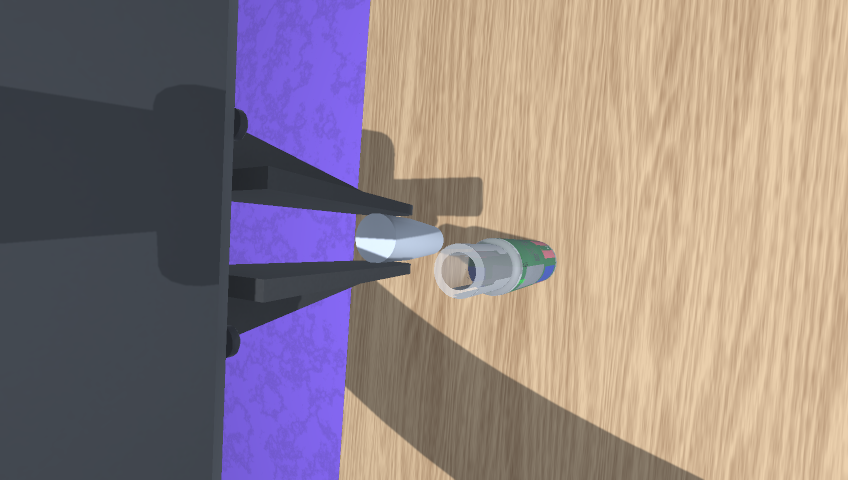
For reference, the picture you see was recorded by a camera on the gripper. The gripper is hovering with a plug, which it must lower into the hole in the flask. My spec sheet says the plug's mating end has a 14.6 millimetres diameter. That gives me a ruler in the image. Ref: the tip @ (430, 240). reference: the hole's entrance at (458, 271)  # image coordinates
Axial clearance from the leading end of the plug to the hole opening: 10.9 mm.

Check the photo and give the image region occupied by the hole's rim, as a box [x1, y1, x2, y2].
[441, 252, 476, 290]

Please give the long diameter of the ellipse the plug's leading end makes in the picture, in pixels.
28 px

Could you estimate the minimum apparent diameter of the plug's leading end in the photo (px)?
25 px

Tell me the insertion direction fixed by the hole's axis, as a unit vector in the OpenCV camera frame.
[0.50, 0.02, 0.87]

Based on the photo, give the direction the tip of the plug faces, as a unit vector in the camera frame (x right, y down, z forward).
[0.50, 0.02, 0.87]

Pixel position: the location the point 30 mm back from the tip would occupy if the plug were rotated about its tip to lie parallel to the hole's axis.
(385, 238)

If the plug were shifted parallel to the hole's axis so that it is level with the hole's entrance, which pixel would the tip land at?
(443, 240)

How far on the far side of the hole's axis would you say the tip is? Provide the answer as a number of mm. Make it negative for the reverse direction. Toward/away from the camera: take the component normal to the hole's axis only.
+6

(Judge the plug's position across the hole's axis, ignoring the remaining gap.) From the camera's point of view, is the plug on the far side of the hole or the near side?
The far side
